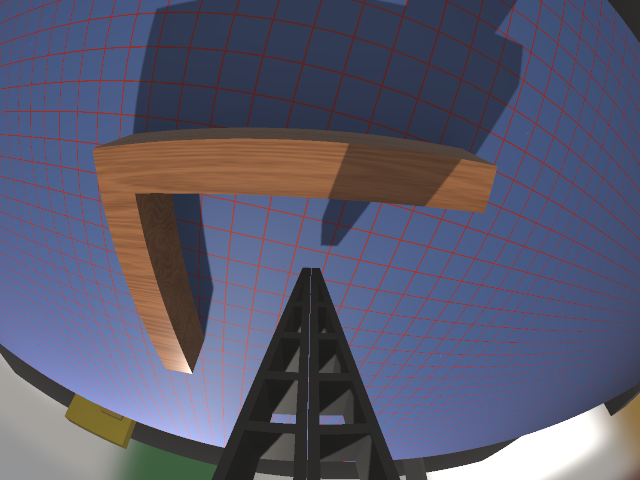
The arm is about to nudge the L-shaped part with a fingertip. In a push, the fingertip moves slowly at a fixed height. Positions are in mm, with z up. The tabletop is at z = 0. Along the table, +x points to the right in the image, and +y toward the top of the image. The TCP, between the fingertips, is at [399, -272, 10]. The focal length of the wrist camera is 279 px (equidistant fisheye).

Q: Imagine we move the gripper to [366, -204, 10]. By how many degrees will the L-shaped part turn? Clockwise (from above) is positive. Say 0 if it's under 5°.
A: -16

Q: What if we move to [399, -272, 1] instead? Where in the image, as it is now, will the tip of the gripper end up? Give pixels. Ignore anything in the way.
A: [311, 267]

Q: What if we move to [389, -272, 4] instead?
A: [288, 271]
